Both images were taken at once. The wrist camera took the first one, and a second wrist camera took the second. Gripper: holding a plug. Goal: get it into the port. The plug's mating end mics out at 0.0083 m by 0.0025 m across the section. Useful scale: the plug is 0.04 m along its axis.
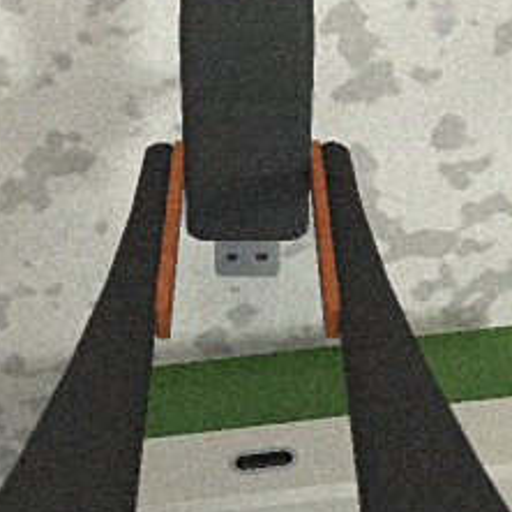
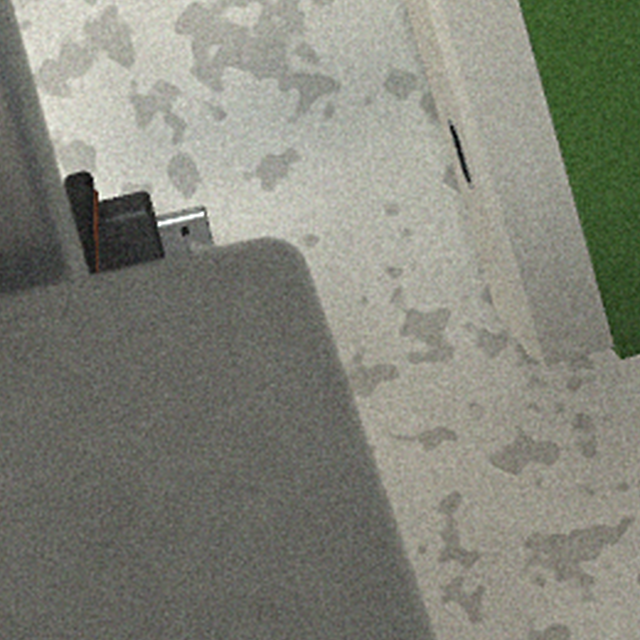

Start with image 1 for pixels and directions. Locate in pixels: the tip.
(247, 272)

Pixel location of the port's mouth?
(264, 460)

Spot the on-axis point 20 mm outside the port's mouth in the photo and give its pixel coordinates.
(255, 360)

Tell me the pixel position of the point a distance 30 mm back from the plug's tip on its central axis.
(246, 58)

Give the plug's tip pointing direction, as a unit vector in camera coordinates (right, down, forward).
[0.01, 0.85, 0.53]

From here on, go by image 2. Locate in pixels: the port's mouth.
(460, 154)

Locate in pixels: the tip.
(211, 232)

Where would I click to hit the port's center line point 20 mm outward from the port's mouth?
(319, 199)

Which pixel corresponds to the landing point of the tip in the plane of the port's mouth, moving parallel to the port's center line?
(460, 154)

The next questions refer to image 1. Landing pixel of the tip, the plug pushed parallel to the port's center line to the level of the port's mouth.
(263, 460)

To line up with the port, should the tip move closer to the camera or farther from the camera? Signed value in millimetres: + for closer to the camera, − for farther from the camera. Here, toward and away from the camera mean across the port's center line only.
0

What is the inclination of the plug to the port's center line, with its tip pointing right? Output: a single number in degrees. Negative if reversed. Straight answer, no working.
-4

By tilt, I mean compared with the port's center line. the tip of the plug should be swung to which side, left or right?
right

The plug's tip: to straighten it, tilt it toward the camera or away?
Away, by 2°.

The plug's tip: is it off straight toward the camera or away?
Toward, by 2°.

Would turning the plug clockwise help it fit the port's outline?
No.

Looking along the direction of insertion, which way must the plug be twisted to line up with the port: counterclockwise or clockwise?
counterclockwise

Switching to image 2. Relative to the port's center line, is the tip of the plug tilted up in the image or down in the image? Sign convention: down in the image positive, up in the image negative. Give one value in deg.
4
